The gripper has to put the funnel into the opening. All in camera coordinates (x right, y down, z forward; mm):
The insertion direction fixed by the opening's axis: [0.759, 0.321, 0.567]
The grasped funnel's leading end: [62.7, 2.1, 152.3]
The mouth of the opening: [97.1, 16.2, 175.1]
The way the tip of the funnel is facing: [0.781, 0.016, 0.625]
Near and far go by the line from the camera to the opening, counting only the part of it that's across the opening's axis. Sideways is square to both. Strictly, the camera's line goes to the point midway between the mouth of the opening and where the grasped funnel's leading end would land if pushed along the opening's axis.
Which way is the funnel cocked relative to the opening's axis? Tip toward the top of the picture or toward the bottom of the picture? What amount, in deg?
up, 15°
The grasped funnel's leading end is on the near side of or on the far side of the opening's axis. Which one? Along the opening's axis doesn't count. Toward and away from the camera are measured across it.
far side
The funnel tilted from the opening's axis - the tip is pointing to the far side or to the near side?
far side
